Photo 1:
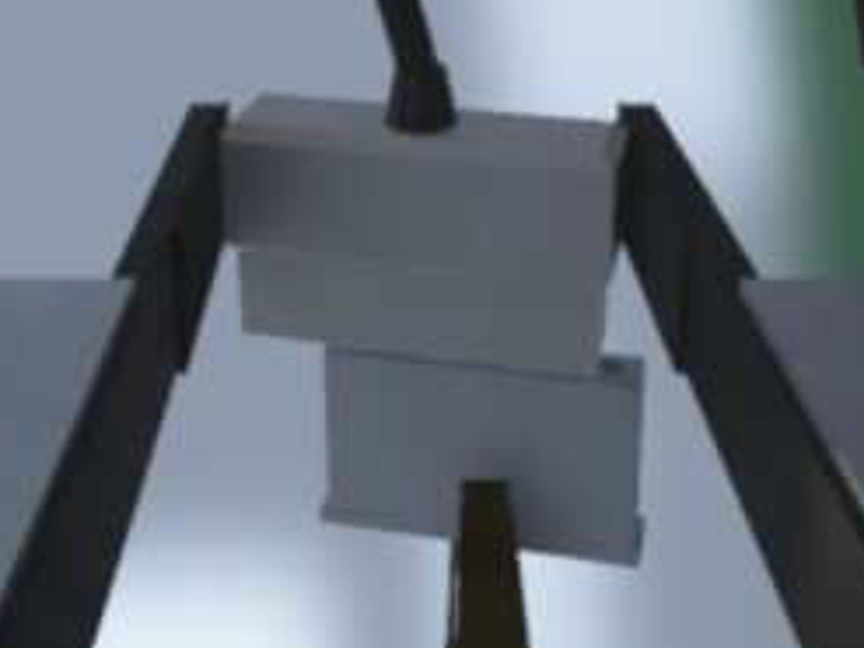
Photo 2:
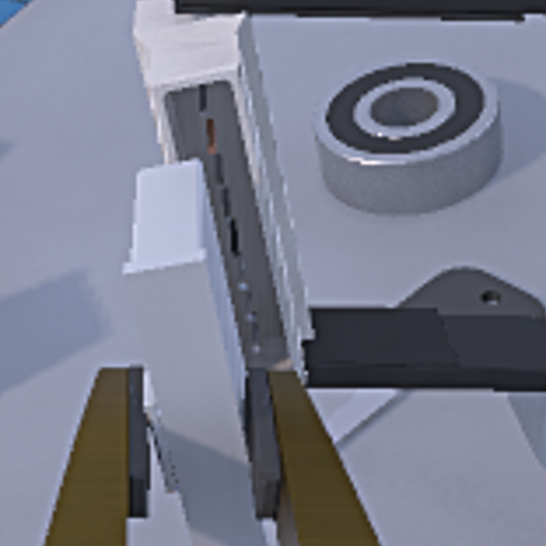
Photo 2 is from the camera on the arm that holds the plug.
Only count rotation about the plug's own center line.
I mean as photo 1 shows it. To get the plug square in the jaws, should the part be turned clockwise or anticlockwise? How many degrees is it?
14 degrees anticlockwise

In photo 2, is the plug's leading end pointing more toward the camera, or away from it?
away
